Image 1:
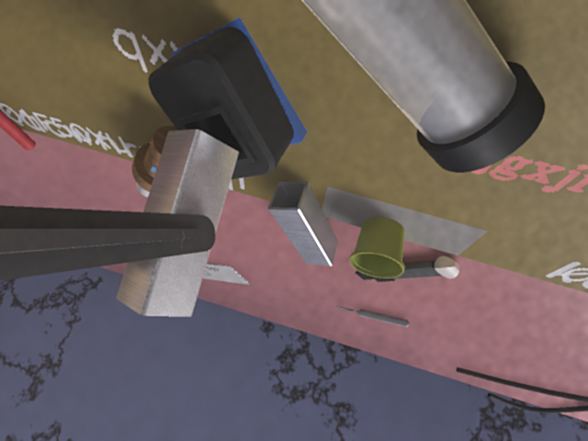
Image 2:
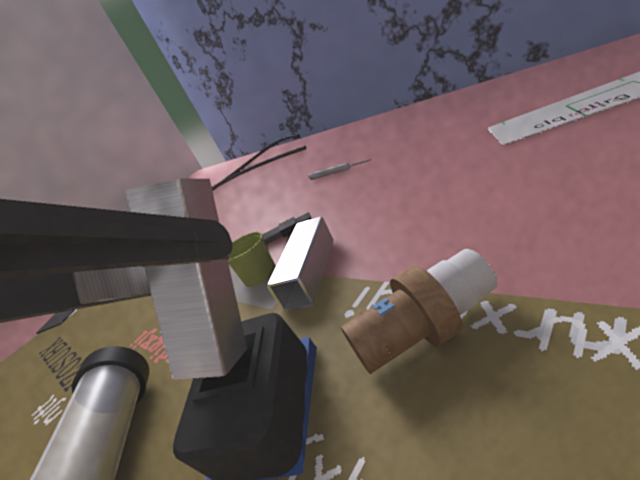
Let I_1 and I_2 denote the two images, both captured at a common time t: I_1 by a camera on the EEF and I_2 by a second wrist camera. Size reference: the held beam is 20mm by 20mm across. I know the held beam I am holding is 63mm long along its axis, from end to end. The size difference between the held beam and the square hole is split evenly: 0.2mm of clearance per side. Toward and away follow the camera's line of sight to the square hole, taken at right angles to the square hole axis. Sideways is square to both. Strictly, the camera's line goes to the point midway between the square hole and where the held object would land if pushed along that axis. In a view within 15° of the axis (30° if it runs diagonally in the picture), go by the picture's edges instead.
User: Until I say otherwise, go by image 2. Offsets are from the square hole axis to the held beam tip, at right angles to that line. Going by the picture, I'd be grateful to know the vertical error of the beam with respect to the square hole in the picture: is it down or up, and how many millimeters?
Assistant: Down, 4 mm

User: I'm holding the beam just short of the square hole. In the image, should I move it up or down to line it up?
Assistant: up

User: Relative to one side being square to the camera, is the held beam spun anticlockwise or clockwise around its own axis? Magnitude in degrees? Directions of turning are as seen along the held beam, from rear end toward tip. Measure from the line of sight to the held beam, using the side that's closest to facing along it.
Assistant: 32 degrees clockwise

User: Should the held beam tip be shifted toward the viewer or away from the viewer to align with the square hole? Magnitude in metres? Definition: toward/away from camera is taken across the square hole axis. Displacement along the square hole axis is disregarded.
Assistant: 0.002 m away

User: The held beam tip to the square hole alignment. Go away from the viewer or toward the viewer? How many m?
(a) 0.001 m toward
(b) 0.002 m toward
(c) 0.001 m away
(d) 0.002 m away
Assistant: d

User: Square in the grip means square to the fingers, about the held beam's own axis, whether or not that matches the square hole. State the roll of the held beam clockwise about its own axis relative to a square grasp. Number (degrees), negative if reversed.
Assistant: -10

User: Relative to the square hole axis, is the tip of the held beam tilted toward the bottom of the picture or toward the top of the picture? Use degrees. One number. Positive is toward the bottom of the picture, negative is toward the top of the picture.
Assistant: +29

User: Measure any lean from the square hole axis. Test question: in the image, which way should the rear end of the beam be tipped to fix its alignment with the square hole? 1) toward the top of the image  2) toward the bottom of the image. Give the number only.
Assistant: 2

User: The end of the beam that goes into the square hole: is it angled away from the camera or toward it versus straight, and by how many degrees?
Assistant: Toward the camera, 12°

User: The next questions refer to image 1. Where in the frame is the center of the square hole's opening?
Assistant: (216, 141)

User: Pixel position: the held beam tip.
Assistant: (204, 142)

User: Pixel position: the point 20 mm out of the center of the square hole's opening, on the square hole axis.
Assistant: (189, 173)

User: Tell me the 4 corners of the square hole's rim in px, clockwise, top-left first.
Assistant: (184, 124), (220, 113), (248, 158), (212, 164)

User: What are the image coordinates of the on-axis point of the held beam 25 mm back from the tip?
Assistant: (184, 205)

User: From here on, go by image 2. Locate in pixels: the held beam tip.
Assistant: (211, 362)

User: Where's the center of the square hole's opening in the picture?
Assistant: (228, 361)

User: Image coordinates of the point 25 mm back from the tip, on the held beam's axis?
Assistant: (195, 294)

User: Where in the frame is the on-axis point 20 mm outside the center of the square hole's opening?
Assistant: (195, 330)

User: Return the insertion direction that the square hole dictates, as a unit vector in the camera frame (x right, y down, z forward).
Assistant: [0.43, 0.72, 0.55]

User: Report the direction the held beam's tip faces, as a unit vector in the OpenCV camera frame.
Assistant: [0.18, 0.97, 0.14]

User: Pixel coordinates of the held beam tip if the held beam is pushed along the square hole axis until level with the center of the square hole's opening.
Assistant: (222, 372)

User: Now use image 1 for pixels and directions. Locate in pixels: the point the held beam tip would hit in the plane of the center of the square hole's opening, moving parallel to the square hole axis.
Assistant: (212, 132)
